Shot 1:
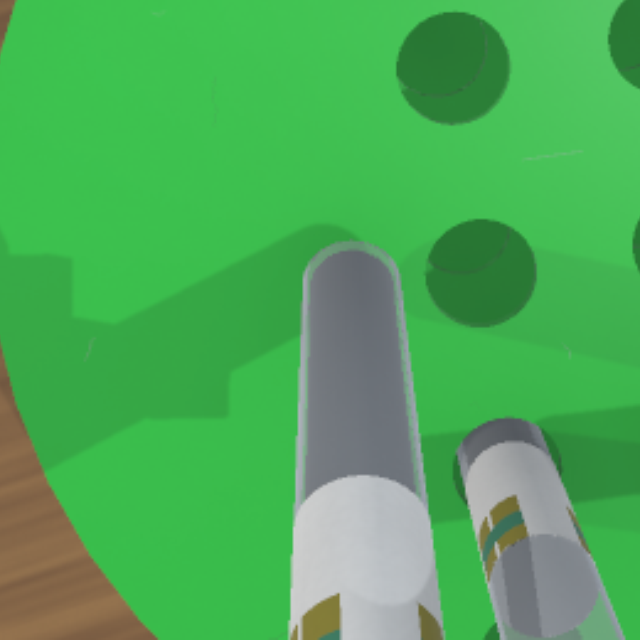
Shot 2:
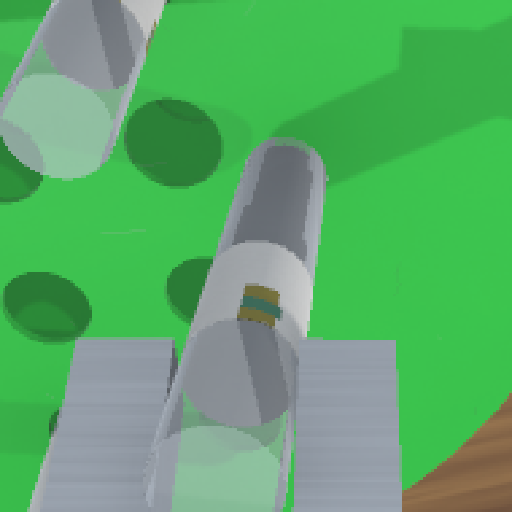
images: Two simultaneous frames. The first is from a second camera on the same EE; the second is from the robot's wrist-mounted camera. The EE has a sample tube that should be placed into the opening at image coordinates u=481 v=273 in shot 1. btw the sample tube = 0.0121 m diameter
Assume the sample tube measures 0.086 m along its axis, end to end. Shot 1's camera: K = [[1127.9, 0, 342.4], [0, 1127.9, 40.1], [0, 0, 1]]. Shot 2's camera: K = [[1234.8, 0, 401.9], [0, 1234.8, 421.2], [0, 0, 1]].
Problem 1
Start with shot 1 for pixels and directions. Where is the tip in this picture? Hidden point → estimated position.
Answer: [351, 280]
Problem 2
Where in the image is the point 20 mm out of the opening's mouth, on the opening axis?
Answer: [505, 331]
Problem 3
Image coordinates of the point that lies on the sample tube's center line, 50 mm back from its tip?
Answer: [364, 595]
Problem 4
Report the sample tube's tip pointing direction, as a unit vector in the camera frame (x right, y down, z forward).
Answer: [-0.01, -0.32, 0.95]
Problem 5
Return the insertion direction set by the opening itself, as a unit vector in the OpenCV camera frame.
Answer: [-0.01, -0.12, 0.99]
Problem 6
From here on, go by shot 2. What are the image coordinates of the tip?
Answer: [285, 175]
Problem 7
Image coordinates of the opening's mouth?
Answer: [173, 144]
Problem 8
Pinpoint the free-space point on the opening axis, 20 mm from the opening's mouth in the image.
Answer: [153, 215]
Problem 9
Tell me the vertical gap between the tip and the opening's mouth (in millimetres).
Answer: 5.9 mm
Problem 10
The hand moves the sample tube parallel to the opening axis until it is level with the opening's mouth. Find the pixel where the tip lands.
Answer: [288, 156]
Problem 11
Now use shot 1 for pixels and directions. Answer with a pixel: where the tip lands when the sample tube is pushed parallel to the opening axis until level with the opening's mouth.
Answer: [350, 265]
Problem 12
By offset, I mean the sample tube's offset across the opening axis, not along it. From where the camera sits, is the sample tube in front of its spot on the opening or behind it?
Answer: in front
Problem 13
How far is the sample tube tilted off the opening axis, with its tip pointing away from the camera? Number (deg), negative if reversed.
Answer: -11.5
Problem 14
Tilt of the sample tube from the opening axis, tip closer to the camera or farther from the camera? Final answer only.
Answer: closer
